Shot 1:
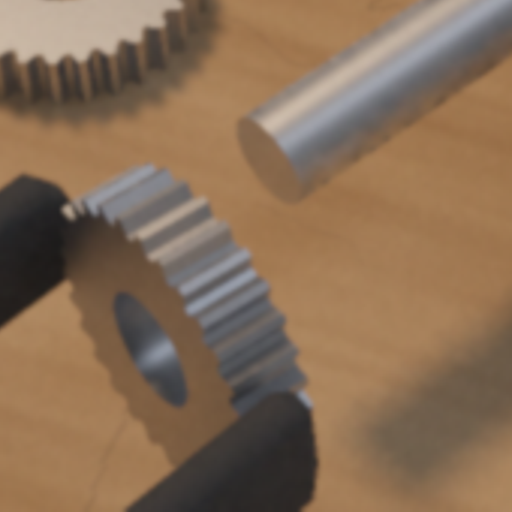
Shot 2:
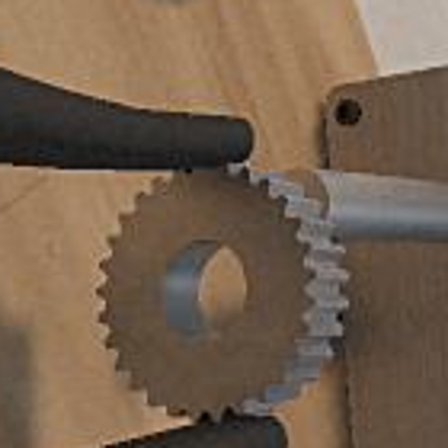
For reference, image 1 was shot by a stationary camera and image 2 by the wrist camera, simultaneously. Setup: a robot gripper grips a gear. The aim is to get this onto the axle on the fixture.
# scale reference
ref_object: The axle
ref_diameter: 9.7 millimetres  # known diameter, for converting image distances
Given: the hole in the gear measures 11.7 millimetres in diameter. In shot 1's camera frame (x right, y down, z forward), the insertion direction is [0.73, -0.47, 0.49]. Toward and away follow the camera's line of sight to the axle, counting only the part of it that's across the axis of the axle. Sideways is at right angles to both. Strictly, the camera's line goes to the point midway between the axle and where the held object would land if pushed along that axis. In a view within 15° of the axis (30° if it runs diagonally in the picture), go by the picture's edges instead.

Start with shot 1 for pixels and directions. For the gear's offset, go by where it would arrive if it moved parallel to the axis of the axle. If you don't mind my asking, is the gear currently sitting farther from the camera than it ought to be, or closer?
closer

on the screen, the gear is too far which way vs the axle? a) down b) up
a

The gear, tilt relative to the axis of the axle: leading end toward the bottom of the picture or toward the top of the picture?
down

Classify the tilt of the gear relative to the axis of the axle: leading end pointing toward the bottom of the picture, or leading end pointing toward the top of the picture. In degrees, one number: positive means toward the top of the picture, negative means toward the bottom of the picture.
-4
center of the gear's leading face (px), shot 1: (215, 311)
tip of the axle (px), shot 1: (268, 161)
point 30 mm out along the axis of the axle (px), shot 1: (6, 337)
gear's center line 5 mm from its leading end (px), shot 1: (168, 338)
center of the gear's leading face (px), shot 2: (239, 291)
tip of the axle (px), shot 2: (298, 204)
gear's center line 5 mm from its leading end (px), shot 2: (213, 290)
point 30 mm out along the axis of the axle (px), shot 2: (134, 194)
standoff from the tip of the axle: 14.9 mm
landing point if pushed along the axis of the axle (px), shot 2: (312, 288)
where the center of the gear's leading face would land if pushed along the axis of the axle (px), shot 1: (342, 222)
